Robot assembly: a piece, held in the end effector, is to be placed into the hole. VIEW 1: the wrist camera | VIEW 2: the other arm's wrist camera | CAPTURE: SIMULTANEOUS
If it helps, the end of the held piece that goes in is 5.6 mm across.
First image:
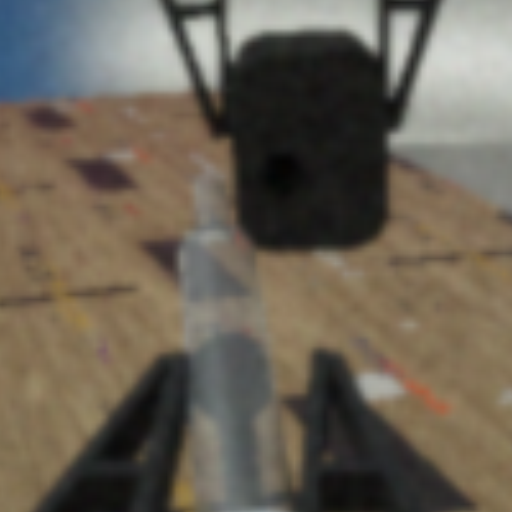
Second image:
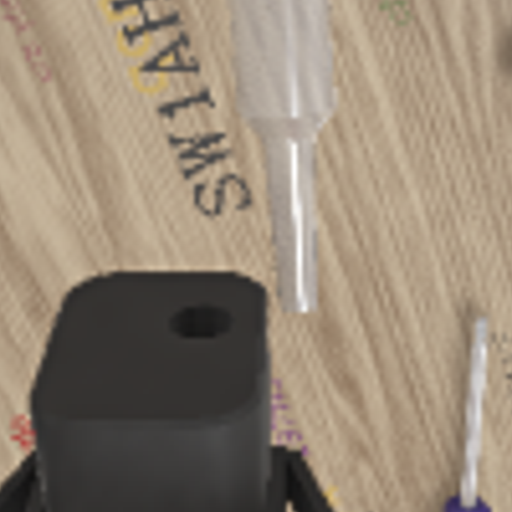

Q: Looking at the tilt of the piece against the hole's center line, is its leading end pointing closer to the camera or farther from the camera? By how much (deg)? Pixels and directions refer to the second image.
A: closer, 12.7°
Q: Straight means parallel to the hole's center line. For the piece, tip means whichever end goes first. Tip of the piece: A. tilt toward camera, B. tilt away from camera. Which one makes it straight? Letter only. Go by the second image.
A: B
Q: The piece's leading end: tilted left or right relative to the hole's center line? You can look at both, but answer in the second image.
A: right
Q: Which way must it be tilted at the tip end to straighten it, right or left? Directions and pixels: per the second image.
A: left
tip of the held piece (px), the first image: (210, 184)
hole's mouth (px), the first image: (280, 175)
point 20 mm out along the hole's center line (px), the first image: (284, 209)
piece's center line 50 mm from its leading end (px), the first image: (229, 370)
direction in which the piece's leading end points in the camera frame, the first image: [-0.19, -0.64, 0.74]
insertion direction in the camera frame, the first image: [-0.13, -0.47, 0.87]
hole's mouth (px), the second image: (201, 321)
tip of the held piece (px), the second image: (298, 306)
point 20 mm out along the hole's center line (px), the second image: (192, 159)
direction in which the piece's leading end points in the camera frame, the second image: [0.06, 0.89, 0.45]
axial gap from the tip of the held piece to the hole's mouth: 0.002 m
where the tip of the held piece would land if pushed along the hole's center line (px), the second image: (298, 319)
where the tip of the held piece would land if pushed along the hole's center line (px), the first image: (210, 181)
